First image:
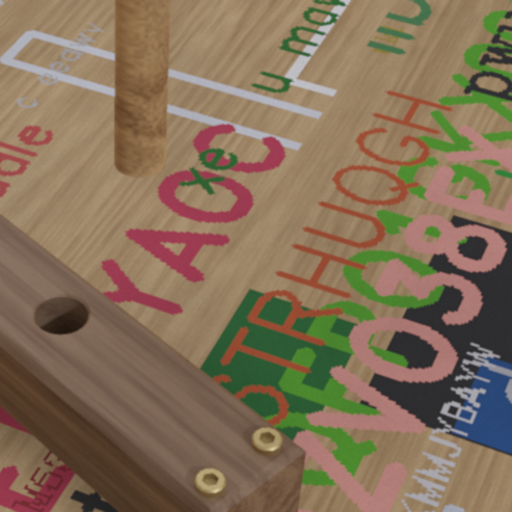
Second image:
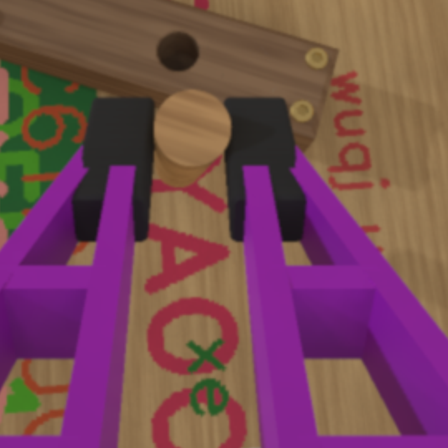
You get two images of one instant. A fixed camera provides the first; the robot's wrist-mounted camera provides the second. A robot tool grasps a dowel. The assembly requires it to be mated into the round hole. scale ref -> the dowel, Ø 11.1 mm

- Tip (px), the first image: (140, 163)
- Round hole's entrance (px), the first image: (61, 313)
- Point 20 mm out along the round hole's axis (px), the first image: (58, 242)
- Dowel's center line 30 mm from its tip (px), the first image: (142, 37)
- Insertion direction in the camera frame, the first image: [-0.02, 0.72, 0.70]
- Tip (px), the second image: (178, 163)
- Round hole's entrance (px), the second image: (178, 50)
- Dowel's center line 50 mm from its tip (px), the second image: (189, 136)
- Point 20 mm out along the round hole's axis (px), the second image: (177, 23)
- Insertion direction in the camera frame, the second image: [0.00, 0.30, 0.95]
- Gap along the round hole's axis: 17 mm
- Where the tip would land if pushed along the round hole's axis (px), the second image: (179, 174)
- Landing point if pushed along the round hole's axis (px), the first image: (139, 223)

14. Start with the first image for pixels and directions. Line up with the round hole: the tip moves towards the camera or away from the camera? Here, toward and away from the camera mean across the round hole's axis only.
Towards

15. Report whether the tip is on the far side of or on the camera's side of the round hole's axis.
Far side

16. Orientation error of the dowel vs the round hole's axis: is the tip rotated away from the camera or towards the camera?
Towards
